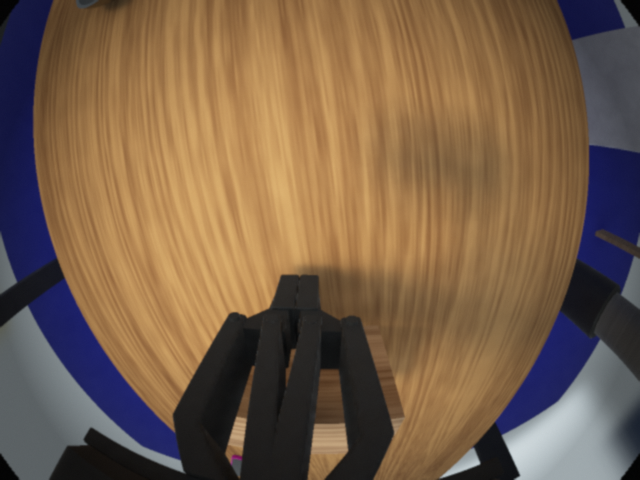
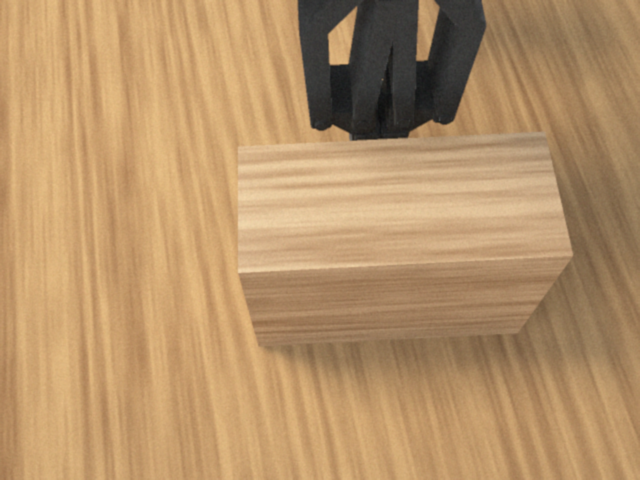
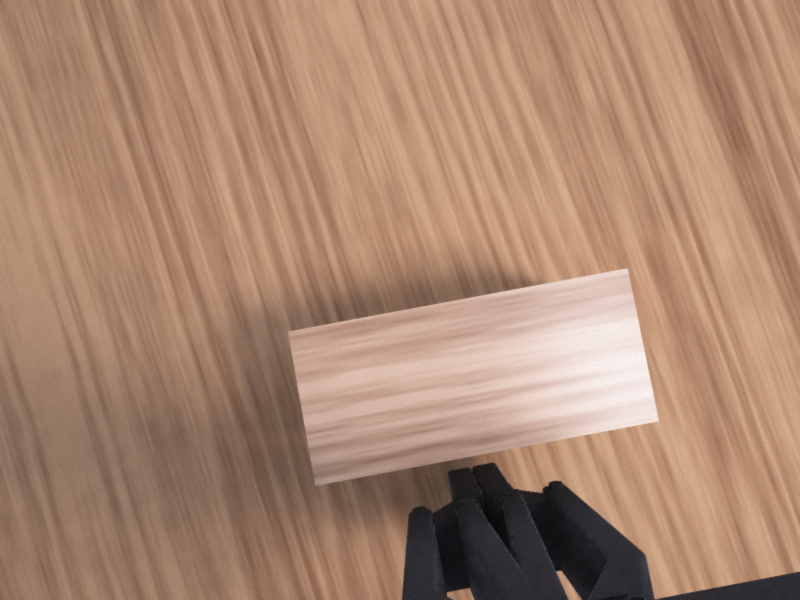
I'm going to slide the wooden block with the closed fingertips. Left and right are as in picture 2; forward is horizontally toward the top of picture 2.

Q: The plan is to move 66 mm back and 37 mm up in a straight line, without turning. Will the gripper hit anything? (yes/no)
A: yes
